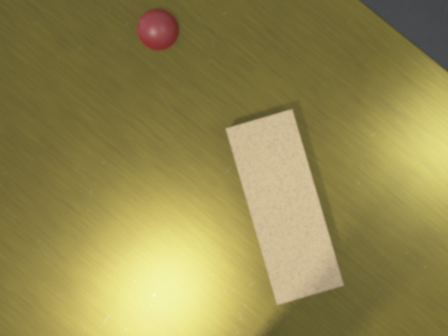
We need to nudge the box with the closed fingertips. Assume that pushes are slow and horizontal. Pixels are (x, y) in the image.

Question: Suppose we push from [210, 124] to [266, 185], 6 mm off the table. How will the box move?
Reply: It slides, and turns clockwise by about 20° (seen from above).
